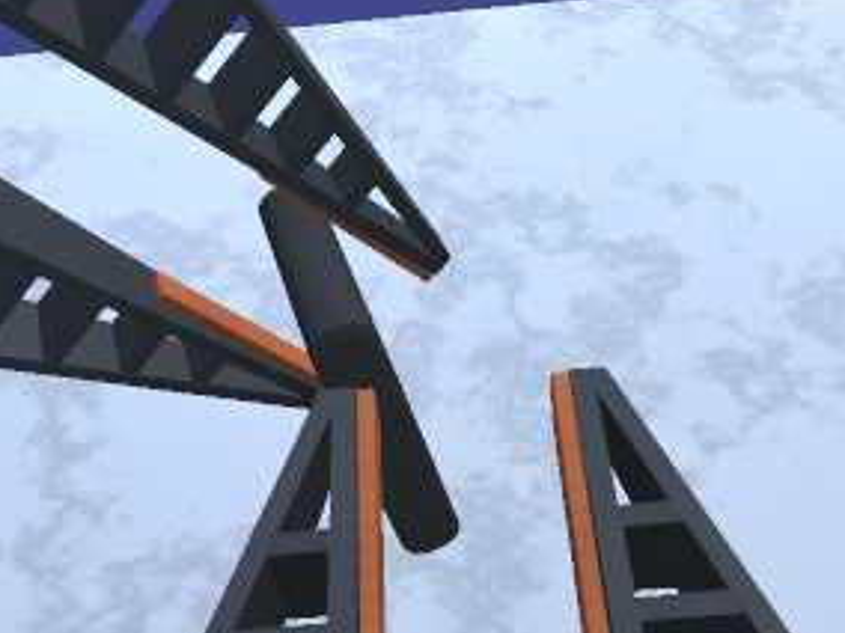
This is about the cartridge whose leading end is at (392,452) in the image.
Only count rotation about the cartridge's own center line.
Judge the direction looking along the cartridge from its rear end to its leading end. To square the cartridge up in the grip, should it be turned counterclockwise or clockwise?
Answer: Clockwise

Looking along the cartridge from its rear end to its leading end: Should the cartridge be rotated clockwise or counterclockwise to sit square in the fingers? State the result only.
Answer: Clockwise
